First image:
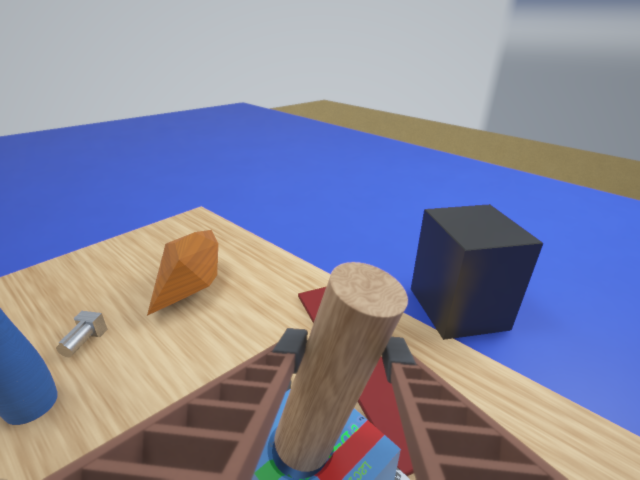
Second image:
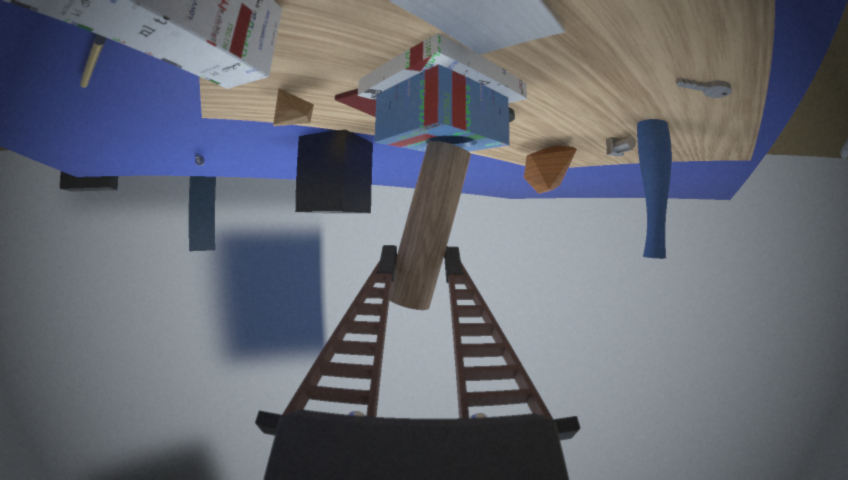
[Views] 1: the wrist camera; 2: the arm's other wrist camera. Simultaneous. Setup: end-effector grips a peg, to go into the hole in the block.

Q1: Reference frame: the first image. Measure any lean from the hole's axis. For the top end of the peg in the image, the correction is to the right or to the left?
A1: left
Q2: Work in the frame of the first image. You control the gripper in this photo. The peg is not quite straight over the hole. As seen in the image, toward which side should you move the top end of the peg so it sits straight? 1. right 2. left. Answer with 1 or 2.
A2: 2
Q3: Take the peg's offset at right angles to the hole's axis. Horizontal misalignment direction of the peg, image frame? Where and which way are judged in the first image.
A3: right
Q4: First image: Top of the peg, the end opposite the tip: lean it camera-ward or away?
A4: Away
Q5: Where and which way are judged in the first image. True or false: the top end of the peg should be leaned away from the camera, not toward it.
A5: True
